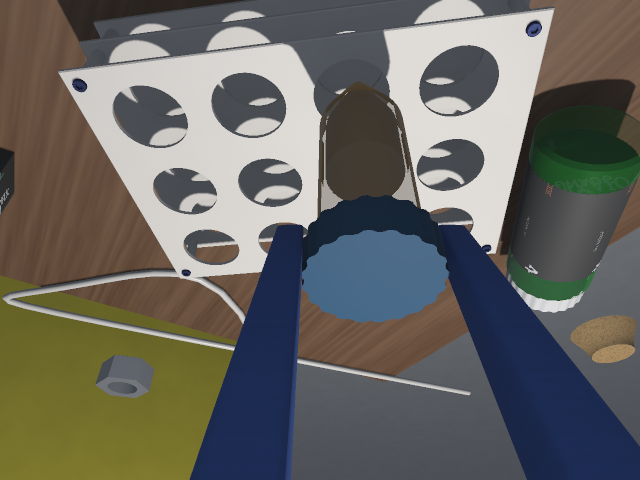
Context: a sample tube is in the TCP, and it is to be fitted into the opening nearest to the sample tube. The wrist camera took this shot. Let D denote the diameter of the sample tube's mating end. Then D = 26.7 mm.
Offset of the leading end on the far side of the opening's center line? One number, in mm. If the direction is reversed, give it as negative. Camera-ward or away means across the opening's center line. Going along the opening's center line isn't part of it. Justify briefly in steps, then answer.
Leading end at [358, 90], opening at [351, 95]
Gap along the axis ≈ 0.3 mm
Pushed straight in, it lands at [357, 89]
Its miss has a component of 4.7 px toward the camera
Scale that way ≈ 2.5 px/mm
Offset = 4.7 / 2.5 = 1.9 mm
So: -1.9
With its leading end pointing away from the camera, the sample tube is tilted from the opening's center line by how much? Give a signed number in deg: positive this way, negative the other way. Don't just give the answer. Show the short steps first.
Leading end at [358, 90]
50 mm back along its center line: [365, 179]
If it were straight, that would be at [367, 184]
The difference has a component of 5.4 px toward the camera
At about 2.66 px/mm, that's 5.4 / 2.66 = 2.0 mm
Its tail end leans asin(2.0 / 50) = 2° that way, so its leading end points away from the camera
So: 2
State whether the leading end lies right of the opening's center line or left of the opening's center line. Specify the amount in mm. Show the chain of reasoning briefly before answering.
Leading end at [358, 90], opening at [351, 95]
Gap along the axis ≈ 0.3 mm
Pushed straight in, it lands at [357, 89]
Its miss has a component of 7.0 px right
Scale that way ≈ 2.81 px/mm
Offset = 7.0 / 2.81 = 2.5 mm
So: right, 2.5 mm
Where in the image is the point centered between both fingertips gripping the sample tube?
[369, 234]
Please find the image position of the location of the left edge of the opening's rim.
[313, 100]
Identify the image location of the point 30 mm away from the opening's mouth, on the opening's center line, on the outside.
[355, 147]
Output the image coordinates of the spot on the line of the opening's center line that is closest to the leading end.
[351, 95]
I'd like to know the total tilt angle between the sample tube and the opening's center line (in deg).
2°
